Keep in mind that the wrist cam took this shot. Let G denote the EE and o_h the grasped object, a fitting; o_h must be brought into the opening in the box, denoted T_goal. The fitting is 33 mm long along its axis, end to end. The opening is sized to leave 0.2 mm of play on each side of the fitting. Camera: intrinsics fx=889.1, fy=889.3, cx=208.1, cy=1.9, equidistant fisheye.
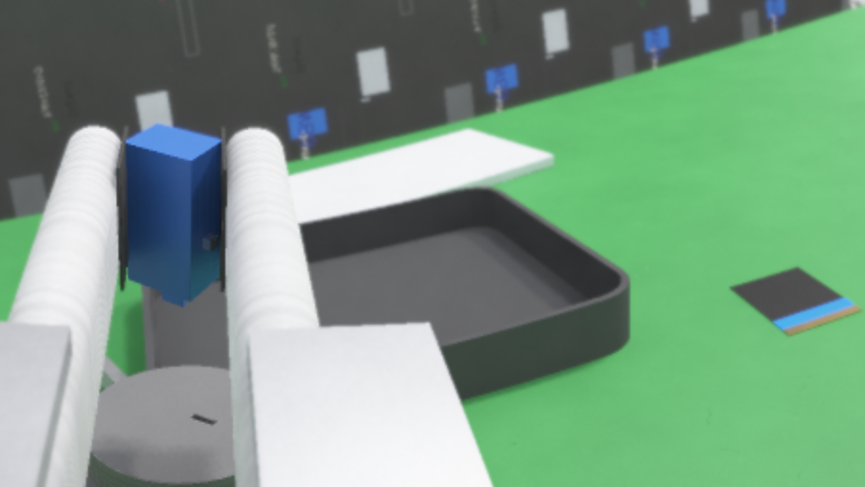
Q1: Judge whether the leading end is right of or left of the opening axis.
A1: Left

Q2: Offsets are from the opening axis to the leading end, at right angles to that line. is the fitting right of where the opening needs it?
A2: no

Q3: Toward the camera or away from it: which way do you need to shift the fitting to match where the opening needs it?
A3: Away

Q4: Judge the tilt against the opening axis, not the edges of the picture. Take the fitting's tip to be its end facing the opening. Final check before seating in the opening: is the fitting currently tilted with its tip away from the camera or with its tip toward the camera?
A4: It is tilted with its tip 6° away from the camera.

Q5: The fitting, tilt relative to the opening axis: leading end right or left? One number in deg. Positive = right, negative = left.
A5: -2

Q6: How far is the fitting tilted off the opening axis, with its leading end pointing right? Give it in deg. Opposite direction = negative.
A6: -2

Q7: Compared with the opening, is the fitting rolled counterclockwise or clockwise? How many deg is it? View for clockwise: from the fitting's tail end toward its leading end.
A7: Hard to tell from this view: probably between 23° clockwise and 10° counterclockwise. A closer look or another angle would help.

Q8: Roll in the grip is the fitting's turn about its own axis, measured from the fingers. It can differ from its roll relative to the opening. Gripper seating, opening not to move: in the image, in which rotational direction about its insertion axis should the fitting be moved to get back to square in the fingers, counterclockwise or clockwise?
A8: Counterclockwise

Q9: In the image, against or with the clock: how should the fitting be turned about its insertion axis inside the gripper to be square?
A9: against the clock
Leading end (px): (174, 302)
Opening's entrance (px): (203, 419)
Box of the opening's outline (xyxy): [190, 413, 216, 424]
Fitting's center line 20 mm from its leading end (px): (173, 208)
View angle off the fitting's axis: 56°
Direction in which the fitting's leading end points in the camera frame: [-0.01, 0.97, 0.25]
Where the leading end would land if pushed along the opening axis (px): (181, 424)
